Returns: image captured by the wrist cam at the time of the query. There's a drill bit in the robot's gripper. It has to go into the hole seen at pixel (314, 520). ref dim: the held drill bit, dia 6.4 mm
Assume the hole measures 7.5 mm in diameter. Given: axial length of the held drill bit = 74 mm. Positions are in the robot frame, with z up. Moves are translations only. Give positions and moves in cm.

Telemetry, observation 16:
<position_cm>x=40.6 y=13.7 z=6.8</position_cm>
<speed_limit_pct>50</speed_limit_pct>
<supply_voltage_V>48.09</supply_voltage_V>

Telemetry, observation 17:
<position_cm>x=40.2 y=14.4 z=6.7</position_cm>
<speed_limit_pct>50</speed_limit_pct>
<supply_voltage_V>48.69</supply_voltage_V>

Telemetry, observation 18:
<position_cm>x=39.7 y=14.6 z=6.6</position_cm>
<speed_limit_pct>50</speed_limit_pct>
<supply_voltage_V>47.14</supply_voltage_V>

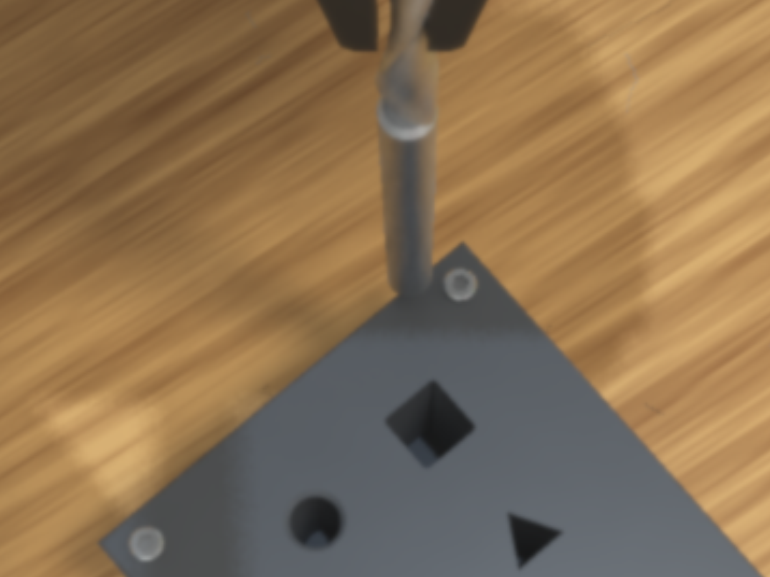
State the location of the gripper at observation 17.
x=40.2 y=14.4 z=6.7
